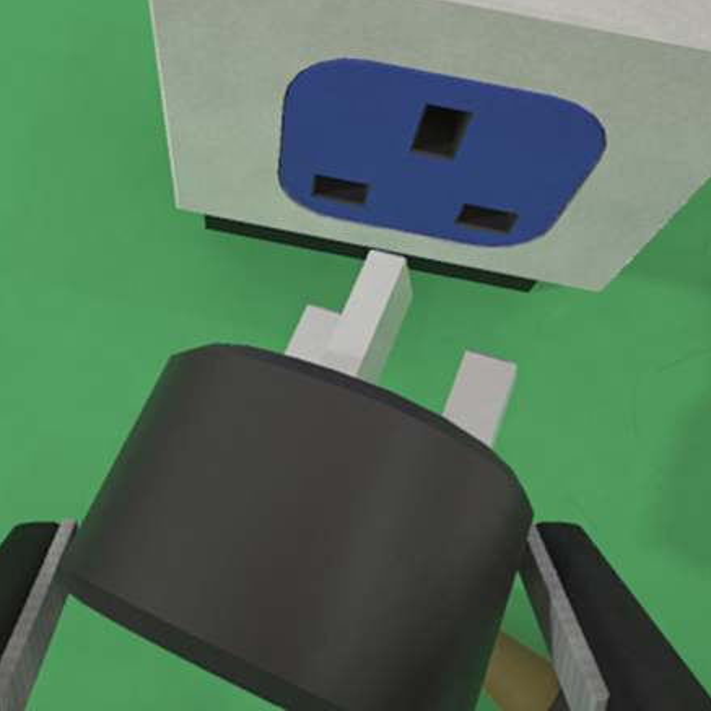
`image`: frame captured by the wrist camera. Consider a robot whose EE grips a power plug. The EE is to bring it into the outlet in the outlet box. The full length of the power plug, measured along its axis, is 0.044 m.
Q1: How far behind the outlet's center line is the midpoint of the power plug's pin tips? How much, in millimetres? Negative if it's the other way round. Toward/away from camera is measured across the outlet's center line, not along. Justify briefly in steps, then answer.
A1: Tip at [401, 302], outlet at [427, 167]
Gap along the axis ≈ 22.9 mm
Pushed straight in, it lands at [423, 150]
Its miss has a component of 17.2 px toward the viewer
Scale that way ≈ 4.6 px/mm
Offset = 17.2 / 4.6 = 3.7 mm
Answer: -3.7

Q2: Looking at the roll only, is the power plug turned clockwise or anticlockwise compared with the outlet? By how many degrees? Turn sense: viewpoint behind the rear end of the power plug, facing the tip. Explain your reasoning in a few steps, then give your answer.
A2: Across its tip, its midline runs from [296, 273] to [519, 334]
Matched to the outlet, that would run from [293, 257] to [512, 348]
So it's rolled about 17° anticlockwise
Answer: 17 degrees anticlockwise

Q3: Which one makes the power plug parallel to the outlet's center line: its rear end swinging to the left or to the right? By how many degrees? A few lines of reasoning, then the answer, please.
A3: Tip at [401, 302]
30 mm back along its center line: [301, 540]
If it were straight, that would be at [364, 558]
The difference has a component of 65.1 px to the left
At about 9.62 px/mm, that's 65.1 / 9.62 = 6.8 mm
Its rear end leans asin(6.8 / 30) = 13° that way, so its tip points to the right
Answer: 13 degrees right

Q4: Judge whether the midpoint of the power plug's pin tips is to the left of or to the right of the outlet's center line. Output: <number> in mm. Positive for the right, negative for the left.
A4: -0.8

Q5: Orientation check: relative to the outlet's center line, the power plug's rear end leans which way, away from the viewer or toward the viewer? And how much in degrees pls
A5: 1 degree away

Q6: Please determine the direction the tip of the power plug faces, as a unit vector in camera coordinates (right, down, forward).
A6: [0.40, -0.84, 0.37]

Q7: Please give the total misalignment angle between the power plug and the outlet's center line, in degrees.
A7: 13
